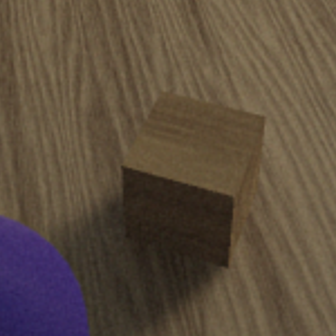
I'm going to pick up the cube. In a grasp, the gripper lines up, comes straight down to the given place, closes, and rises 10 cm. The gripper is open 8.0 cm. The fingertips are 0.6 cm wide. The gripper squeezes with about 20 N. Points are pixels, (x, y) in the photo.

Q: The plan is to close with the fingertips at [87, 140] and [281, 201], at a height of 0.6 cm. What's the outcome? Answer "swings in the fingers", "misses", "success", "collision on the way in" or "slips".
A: success
